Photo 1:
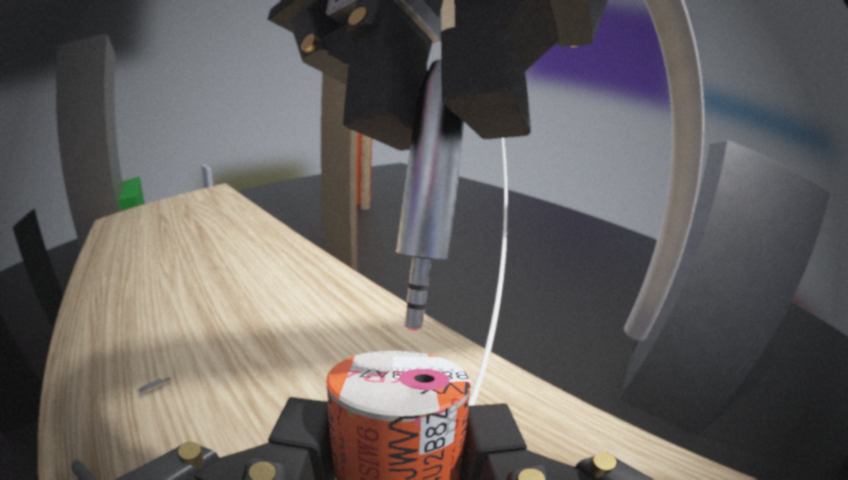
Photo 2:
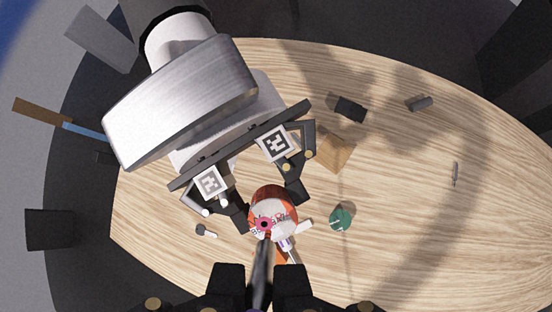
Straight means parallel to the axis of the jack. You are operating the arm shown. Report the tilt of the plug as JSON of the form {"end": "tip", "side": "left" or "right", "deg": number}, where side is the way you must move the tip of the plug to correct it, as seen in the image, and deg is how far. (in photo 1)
{"end": "tip", "side": "right", "deg": 5}

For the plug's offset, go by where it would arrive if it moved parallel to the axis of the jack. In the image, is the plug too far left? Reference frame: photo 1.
Yes

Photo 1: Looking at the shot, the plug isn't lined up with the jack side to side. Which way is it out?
Left

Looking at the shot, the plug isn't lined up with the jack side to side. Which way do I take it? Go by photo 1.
Right
